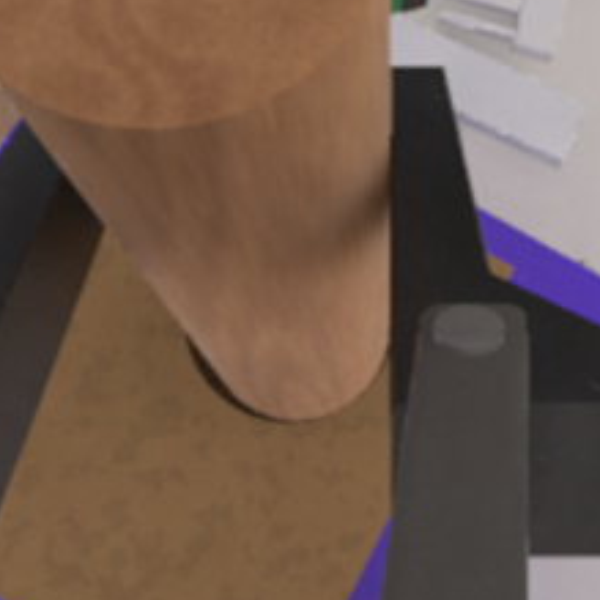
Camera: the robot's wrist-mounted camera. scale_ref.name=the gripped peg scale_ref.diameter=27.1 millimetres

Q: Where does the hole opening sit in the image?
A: (290, 314)
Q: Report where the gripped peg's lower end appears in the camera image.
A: (299, 328)
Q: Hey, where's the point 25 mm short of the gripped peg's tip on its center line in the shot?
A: (287, 291)
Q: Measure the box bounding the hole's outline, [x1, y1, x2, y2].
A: [184, 213, 394, 422]
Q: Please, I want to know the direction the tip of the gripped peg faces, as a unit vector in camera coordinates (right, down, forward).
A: [0.00, 0.41, 0.91]
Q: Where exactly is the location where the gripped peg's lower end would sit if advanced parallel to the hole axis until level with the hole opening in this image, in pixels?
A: (298, 332)
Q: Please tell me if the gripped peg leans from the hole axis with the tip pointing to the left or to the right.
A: Right
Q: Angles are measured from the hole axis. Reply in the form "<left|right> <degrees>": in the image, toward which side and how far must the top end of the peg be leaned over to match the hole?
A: right 8
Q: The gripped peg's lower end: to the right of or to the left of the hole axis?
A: Right
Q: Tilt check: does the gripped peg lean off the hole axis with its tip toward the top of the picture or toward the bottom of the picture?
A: Up
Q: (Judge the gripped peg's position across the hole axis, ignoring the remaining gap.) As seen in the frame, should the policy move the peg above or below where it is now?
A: Above
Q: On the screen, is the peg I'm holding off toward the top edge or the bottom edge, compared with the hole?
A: bottom
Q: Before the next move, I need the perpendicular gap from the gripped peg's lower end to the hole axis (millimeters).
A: 3.1
